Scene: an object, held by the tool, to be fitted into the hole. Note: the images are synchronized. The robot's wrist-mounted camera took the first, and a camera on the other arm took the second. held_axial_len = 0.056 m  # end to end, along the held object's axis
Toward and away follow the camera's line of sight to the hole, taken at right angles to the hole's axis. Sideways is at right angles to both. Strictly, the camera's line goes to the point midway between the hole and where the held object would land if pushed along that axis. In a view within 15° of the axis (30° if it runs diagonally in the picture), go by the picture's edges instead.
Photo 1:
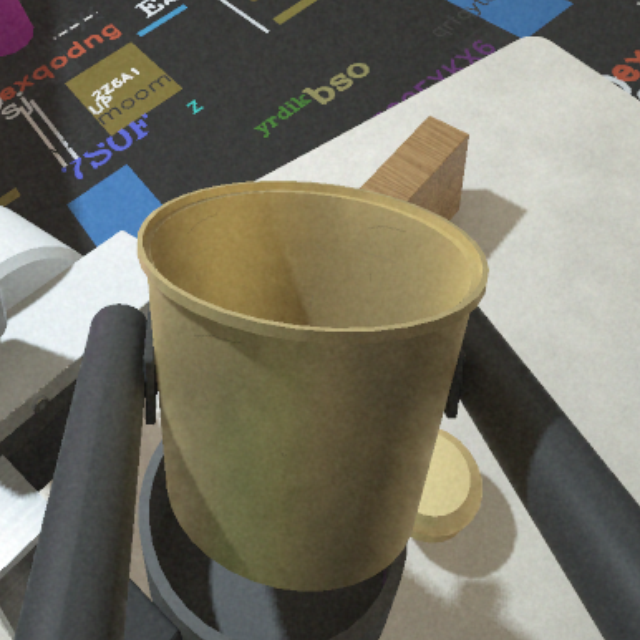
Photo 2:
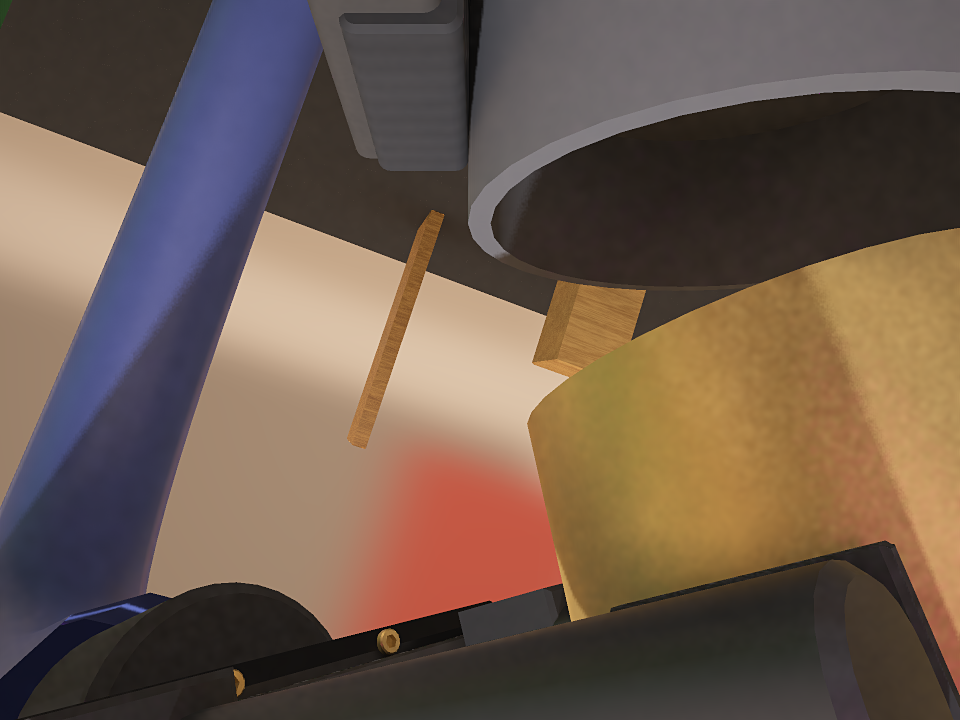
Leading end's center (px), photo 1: [288, 477]
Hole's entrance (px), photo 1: [270, 503]
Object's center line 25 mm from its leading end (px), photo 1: [295, 377]
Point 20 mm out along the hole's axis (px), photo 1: [273, 456]
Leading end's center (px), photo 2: [755, 358]
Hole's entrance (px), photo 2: [750, 223]
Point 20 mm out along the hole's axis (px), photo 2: [759, 408]
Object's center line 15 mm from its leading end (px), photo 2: [812, 490]
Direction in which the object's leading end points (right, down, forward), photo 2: [-0.27, -0.91, 0.31]
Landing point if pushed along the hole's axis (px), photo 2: [749, 233]
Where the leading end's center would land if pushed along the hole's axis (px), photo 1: [285, 509]
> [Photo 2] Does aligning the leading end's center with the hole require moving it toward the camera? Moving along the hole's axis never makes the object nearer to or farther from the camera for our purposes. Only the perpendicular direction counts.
Yes
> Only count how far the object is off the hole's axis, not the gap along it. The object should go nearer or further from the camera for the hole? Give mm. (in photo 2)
Nearer, 4 mm.
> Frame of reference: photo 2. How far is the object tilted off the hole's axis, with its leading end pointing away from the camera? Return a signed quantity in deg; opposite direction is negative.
4
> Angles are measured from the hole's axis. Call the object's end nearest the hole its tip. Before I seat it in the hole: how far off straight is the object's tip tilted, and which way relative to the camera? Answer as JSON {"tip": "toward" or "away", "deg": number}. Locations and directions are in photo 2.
{"tip": "away", "deg": 4}
